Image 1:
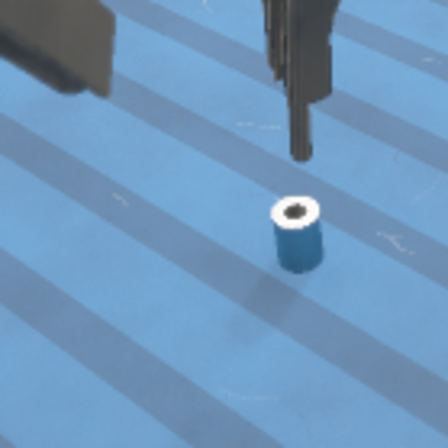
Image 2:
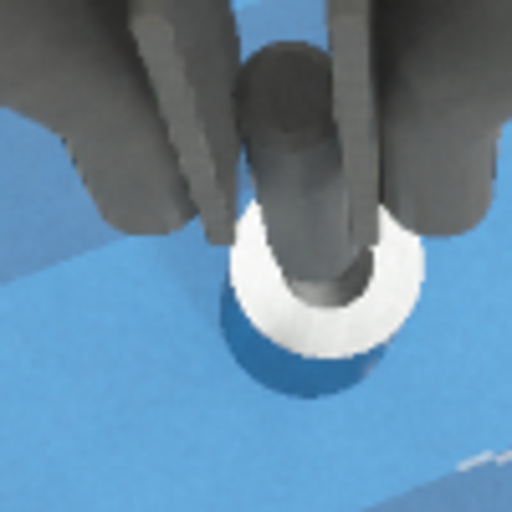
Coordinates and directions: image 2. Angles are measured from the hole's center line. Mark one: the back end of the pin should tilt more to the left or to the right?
right
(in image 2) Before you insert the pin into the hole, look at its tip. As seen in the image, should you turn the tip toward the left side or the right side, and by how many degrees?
The left side, 6 degrees
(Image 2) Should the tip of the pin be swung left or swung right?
It should be swung left.
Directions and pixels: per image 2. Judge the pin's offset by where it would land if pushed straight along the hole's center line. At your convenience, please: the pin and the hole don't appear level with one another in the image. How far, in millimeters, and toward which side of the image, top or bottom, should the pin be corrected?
Toward the top, 2.5 mm
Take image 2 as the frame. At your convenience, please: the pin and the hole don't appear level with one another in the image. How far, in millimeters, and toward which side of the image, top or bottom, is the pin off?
Toward the bottom, 2.5 mm
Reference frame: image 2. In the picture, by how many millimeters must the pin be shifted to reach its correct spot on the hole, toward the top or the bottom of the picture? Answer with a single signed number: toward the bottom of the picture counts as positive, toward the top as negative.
-2.5 mm
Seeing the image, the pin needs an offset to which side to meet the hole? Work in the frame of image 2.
The right
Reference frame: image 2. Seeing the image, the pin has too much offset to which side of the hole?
The left
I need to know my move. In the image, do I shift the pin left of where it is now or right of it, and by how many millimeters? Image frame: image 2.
Right of it, 2.1 mm
